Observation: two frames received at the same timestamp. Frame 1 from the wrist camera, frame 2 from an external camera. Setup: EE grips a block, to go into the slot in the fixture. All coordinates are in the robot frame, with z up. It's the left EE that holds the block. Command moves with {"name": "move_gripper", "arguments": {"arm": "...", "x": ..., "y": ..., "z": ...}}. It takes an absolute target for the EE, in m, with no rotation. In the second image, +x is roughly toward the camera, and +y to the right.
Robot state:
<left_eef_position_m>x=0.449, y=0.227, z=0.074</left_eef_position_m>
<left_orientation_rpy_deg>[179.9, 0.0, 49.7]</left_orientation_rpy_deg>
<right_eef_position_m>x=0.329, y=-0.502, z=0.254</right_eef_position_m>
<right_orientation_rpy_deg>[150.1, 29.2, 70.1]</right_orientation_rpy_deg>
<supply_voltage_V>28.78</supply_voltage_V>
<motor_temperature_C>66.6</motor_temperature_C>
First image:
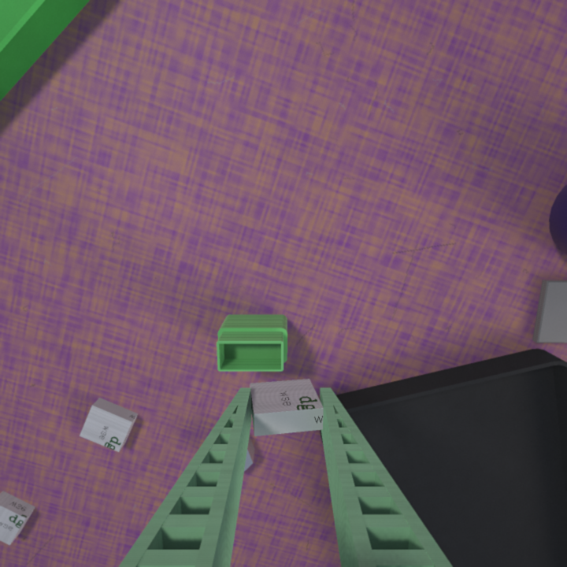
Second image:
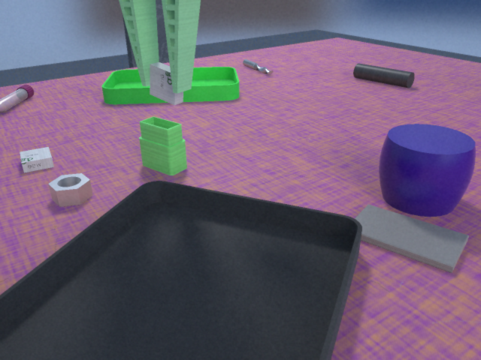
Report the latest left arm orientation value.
[179.9, 0.0, 49.7]
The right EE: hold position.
{"name": "move_gripper", "arguments": {"arm": "right", "x": 0.329, "y": -0.502, "z": 0.254}}
